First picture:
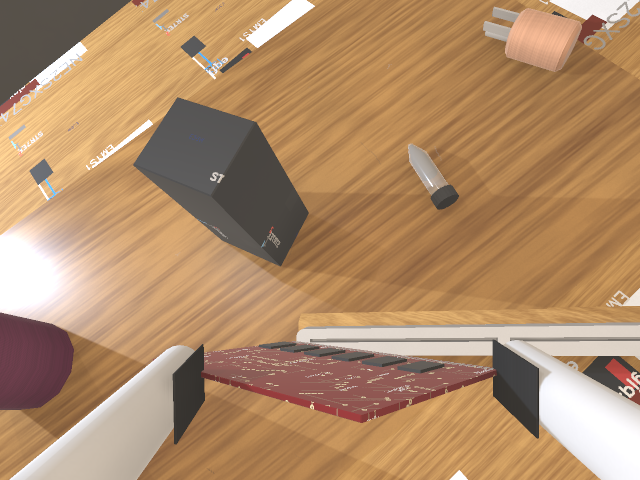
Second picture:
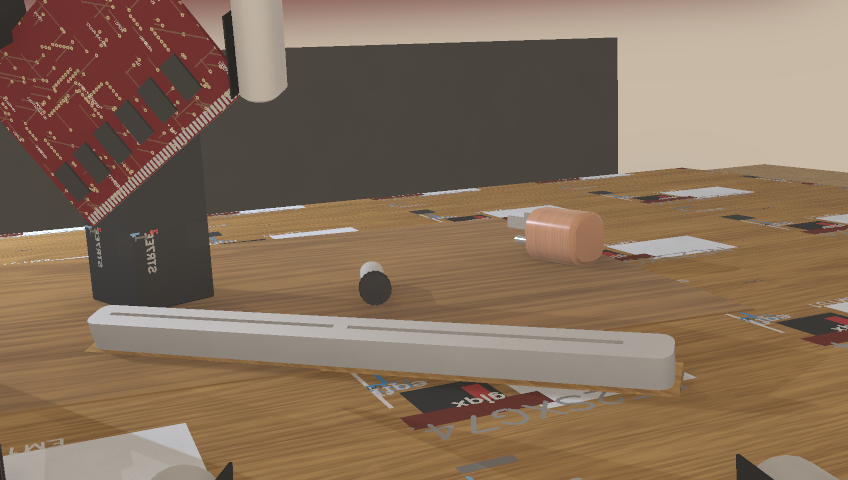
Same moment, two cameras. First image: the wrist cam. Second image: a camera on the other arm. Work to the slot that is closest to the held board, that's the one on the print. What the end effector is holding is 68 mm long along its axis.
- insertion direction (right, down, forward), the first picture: [0.22, 0.08, 0.97]
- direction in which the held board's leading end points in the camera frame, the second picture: [0.61, 0.77, 0.16]
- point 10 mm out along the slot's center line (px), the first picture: [399, 343]
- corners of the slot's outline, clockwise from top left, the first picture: [313, 338], [493, 337], [493, 341], [313, 342]
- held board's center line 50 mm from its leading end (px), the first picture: [277, 372]
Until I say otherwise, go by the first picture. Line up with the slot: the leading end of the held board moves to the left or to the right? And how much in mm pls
right, 6.2 mm
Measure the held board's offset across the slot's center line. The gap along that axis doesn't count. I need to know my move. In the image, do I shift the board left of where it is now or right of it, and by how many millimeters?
Right of it, 6.2 mm
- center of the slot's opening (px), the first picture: [399, 340]
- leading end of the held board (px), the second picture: [165, 162]
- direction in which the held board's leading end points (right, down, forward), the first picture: [0.71, 0.07, 0.70]
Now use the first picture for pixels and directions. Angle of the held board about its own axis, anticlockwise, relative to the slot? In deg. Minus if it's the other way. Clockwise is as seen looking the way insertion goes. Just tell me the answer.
-1
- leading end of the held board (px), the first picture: [377, 354]
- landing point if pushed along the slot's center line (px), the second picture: [207, 313]
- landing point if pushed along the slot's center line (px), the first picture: [387, 333]
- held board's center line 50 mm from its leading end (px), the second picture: [69, 47]
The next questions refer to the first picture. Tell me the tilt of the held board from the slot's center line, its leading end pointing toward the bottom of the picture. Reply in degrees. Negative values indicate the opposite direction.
1
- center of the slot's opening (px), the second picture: [216, 319]
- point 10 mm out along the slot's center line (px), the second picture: [210, 296]
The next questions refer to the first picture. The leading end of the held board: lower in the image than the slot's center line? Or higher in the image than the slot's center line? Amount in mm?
higher, 3.5 mm
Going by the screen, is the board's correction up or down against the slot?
The correction is down on the screen.
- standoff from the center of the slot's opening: 61.9 mm
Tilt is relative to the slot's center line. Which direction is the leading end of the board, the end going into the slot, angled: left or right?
right
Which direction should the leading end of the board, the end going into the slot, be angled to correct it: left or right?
left
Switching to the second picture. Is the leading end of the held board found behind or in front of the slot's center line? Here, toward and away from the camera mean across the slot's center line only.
behind
